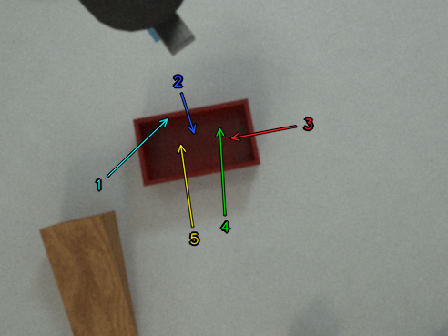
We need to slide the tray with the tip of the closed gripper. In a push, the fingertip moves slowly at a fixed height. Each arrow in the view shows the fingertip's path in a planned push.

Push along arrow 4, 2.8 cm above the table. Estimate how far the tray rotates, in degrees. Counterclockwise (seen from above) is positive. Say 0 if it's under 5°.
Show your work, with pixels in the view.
The push goes from (224, 214) to (219, 128).
In the view, it goes mostly up.
The center of mass is at (198, 143).
The push's line passes right of the center of mass.
Pushing up, right of the center of mass, turns it counterclockwise.
Answer: 38
